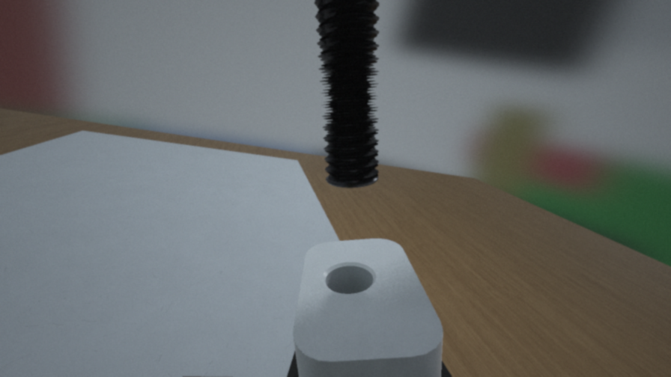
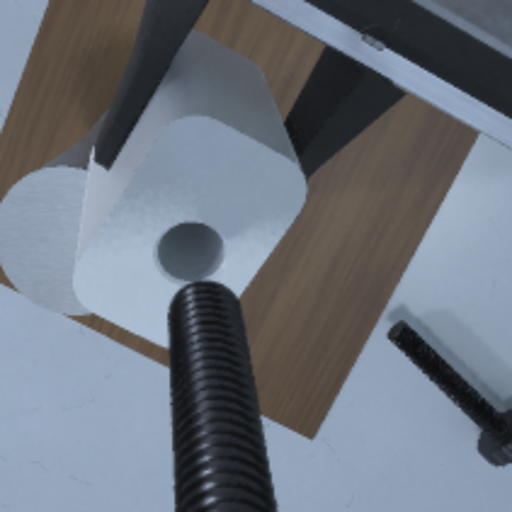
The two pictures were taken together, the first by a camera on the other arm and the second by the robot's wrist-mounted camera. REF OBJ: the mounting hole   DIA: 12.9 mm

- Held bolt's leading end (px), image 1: (352, 180)
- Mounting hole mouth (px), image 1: (348, 276)
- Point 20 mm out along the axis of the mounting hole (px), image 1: (344, 207)
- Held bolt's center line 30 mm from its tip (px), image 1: (347, 28)
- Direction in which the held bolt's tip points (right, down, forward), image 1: [0.06, 0.95, 0.32]
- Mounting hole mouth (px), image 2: (191, 254)
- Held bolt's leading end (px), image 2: (204, 311)
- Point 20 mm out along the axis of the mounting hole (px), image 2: (196, 312)
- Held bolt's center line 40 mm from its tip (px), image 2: (223, 486)
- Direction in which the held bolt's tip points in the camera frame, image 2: [0.04, -0.35, 0.94]
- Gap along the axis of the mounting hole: 28 mm
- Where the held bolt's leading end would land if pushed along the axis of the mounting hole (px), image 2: (195, 229)
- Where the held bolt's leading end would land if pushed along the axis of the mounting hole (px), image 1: (358, 287)

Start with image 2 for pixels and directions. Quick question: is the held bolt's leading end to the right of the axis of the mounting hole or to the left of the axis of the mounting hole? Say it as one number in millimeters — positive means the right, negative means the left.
1

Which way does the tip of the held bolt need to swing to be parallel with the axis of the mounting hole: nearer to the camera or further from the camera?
Nearer

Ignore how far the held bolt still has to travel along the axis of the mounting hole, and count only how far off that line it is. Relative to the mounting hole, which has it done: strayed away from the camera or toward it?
toward

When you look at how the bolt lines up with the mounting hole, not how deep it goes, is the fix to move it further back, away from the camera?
Yes

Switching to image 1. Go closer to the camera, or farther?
Farther.

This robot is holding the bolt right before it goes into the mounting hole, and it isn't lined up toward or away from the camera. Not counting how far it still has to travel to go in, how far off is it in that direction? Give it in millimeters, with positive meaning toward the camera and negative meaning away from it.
+5 mm
